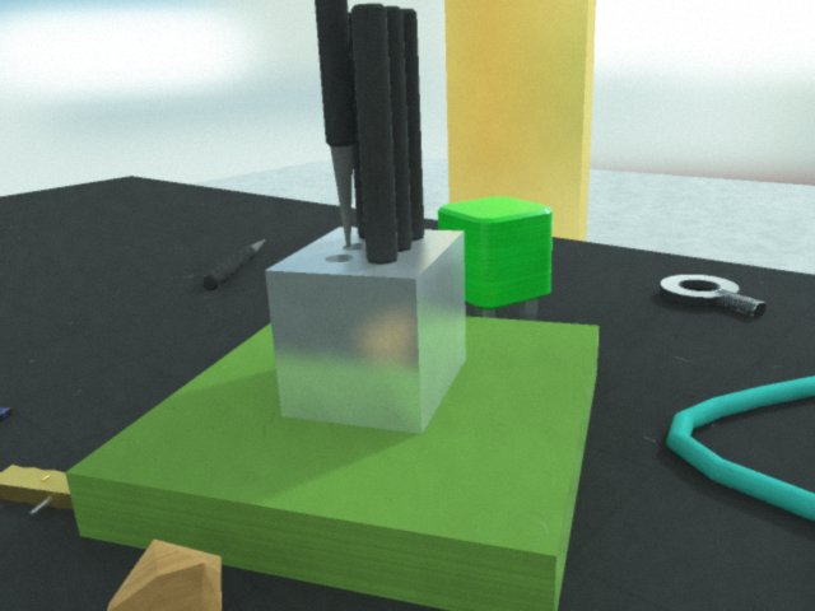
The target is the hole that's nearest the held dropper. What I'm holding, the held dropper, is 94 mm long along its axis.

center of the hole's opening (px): [356, 246]
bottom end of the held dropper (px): [348, 246]
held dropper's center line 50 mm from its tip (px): [335, 67]
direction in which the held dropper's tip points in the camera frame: [0.04, 0.94, 0.34]
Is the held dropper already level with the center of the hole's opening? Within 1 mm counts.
yes
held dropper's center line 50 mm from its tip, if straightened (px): [335, 67]
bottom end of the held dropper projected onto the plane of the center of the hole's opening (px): [348, 247]
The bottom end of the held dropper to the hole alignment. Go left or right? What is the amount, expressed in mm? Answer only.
right, 2.3 mm
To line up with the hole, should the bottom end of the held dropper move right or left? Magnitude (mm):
right, 2.3 mm
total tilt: 0 deg
